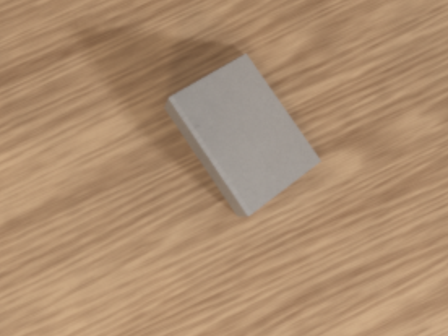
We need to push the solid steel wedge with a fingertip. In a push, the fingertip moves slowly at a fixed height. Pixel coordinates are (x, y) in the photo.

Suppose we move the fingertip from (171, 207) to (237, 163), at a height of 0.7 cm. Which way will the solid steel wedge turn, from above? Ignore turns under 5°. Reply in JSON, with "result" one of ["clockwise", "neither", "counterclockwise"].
{"result": "counterclockwise"}

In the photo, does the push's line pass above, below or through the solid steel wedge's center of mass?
Below it
